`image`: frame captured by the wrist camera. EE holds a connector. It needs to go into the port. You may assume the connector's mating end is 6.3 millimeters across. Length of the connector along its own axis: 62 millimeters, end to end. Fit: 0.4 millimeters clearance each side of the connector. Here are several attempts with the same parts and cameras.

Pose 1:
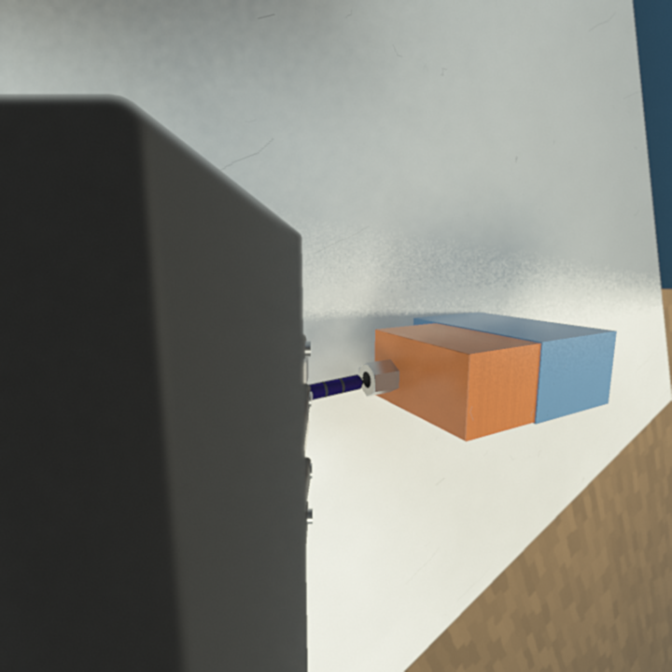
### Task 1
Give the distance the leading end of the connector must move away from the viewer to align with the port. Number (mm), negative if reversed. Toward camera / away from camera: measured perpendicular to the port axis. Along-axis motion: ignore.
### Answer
1
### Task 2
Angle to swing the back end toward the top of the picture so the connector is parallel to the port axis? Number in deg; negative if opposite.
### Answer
3
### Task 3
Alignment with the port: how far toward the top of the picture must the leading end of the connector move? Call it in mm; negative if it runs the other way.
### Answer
0
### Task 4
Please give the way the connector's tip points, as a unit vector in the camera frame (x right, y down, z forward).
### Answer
[0.88, -0.14, 0.45]

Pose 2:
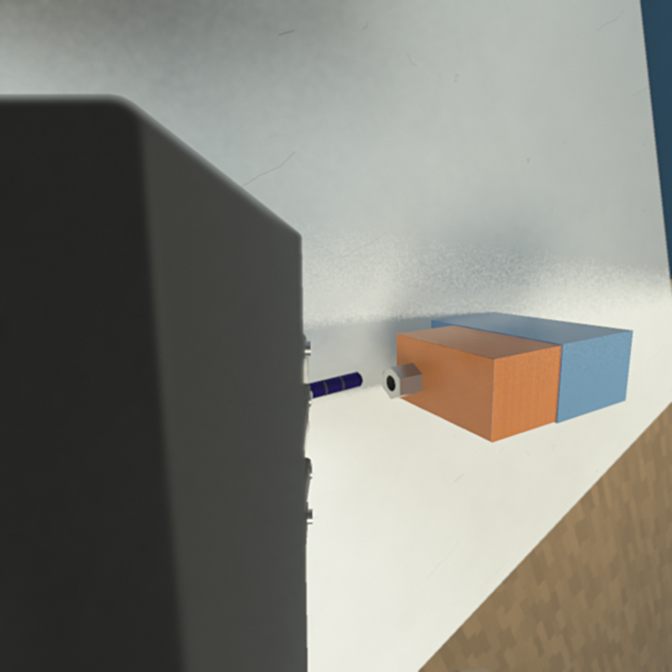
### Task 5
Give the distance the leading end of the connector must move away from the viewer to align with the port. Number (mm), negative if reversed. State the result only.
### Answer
3
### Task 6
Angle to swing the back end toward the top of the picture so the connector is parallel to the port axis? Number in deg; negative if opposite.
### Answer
3
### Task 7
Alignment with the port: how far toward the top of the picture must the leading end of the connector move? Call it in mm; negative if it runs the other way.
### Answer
-4
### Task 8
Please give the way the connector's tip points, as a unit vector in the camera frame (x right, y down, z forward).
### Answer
[0.88, -0.17, 0.44]

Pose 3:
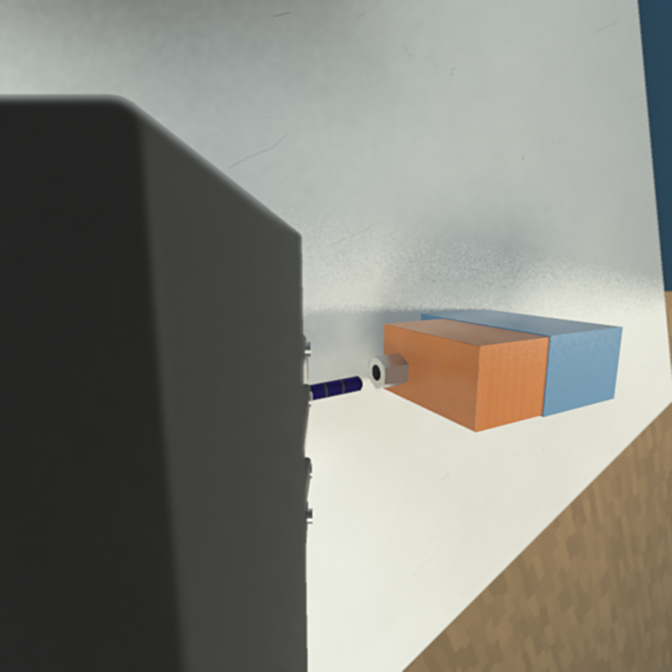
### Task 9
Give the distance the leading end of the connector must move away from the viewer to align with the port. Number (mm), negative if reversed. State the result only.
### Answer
1
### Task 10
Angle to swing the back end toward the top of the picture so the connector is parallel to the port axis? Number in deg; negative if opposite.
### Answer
2
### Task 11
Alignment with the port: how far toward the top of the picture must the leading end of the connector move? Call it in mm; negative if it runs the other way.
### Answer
3
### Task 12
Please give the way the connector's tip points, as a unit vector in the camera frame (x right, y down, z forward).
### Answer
[0.88, -0.12, 0.45]

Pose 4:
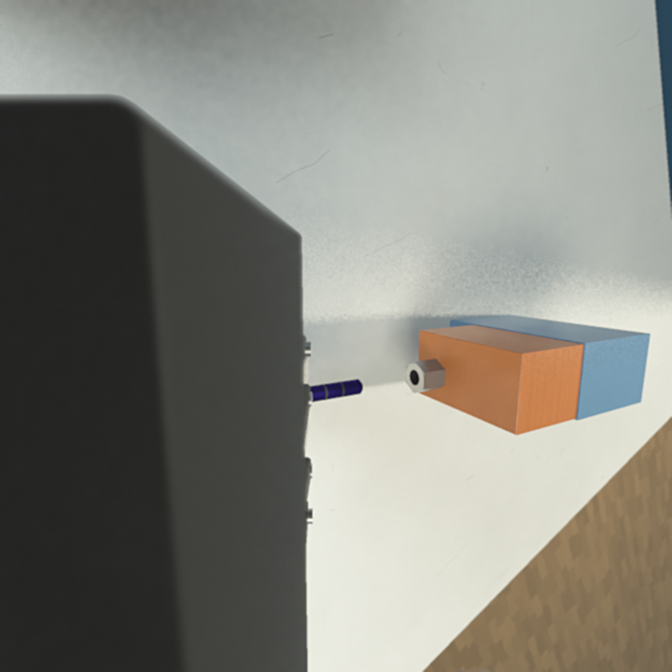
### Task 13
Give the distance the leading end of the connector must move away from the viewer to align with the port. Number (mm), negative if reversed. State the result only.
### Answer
0
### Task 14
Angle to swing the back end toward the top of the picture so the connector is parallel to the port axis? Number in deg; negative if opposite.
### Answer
0
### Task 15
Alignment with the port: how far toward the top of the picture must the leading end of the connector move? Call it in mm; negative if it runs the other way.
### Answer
0
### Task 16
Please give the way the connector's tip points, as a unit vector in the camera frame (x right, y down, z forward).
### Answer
[0.89, -0.08, 0.46]

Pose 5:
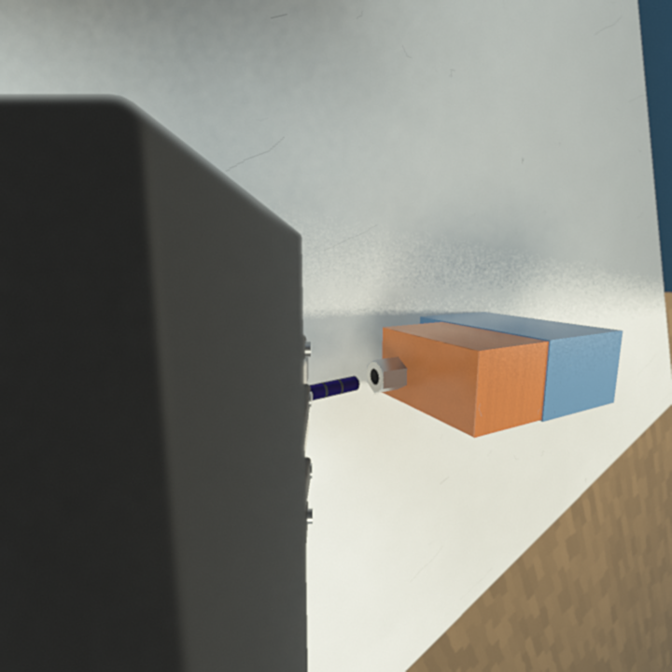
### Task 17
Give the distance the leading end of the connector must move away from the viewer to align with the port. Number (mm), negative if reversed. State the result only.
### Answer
-3
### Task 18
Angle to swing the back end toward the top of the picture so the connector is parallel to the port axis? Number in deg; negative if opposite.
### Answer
3
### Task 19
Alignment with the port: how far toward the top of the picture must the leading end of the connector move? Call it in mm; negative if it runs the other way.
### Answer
1
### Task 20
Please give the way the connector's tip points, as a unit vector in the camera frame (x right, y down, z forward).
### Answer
[0.83, -0.11, 0.55]

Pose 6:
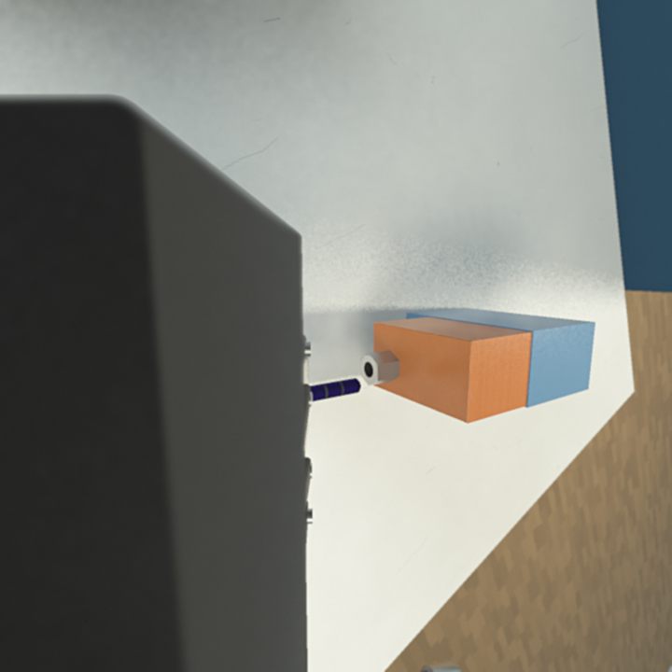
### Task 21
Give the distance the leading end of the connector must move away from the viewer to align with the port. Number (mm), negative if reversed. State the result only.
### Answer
3
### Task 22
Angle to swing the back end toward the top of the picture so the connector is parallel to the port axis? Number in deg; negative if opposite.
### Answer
0
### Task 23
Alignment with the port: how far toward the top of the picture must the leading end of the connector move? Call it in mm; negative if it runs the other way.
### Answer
6
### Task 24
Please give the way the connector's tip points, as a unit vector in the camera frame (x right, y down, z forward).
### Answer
[0.85, -0.09, 0.52]

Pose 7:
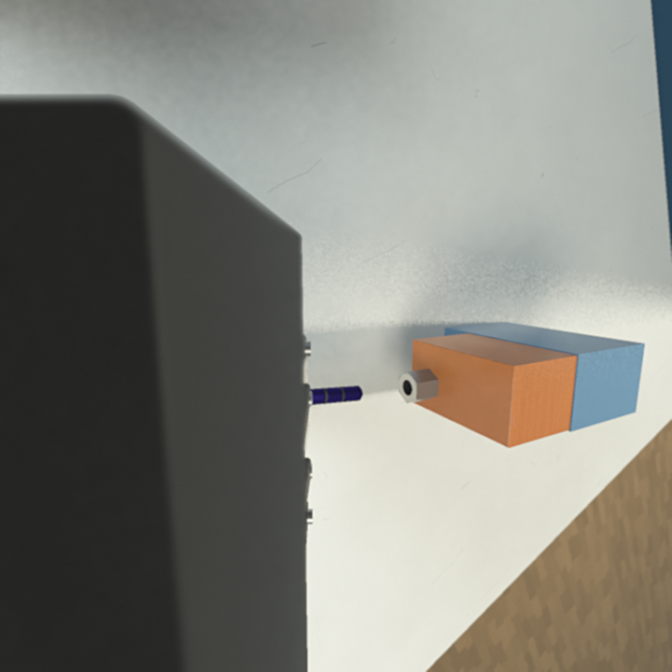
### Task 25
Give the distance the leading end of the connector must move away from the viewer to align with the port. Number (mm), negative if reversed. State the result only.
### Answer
0
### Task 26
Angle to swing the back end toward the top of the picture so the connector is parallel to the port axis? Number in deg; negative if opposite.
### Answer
-4
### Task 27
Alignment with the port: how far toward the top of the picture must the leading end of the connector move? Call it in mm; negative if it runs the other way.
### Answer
-1
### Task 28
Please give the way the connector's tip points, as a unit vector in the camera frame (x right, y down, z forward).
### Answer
[0.88, 0.00, 0.47]

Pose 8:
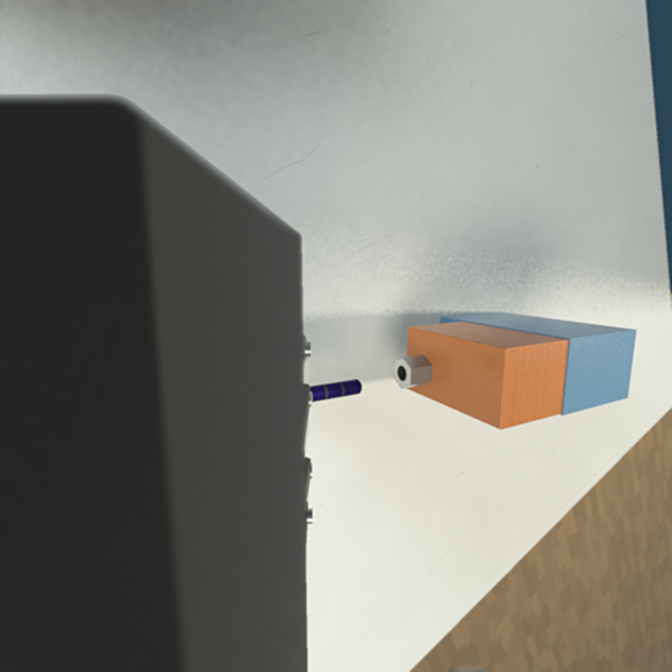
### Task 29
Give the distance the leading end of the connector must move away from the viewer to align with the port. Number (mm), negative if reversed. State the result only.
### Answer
2
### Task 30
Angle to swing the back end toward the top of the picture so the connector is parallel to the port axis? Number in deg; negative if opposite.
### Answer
0
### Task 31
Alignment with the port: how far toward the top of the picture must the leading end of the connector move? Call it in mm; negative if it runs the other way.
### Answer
3
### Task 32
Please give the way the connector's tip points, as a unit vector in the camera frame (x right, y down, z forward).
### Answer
[0.87, -0.08, 0.49]
